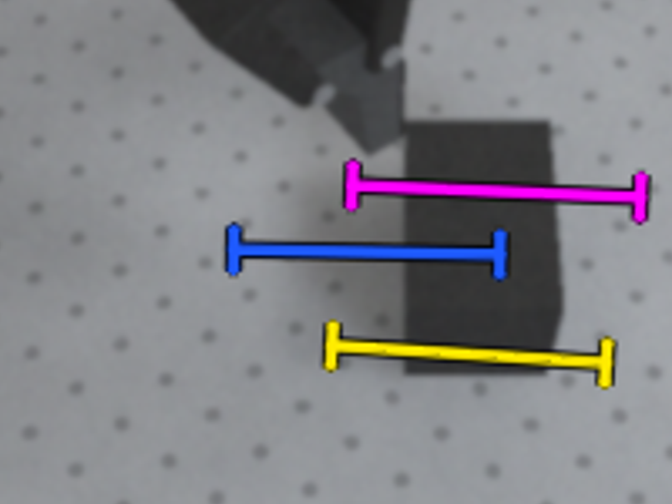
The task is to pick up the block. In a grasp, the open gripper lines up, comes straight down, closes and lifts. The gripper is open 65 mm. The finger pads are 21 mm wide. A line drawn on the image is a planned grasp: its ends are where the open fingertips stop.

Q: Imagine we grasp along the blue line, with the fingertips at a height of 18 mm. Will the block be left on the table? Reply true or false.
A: true
